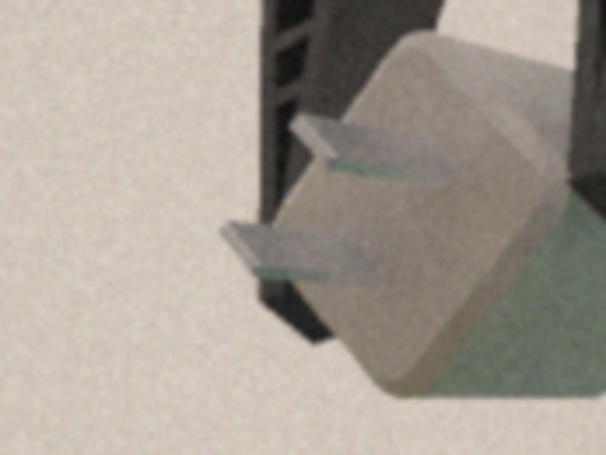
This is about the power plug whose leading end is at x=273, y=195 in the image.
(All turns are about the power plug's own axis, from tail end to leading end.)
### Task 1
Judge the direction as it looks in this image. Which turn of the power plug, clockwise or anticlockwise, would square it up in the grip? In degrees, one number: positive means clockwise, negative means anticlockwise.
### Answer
+31
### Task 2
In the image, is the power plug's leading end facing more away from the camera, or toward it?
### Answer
Toward
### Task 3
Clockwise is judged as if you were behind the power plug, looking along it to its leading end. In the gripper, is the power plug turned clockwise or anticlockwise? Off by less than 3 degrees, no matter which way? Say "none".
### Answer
Clockwise
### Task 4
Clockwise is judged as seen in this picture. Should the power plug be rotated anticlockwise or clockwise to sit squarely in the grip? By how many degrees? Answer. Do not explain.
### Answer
Clockwise, 31 degrees
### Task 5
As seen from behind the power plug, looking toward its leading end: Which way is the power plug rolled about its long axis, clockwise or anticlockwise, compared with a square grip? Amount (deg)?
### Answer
Clockwise, 31 degrees
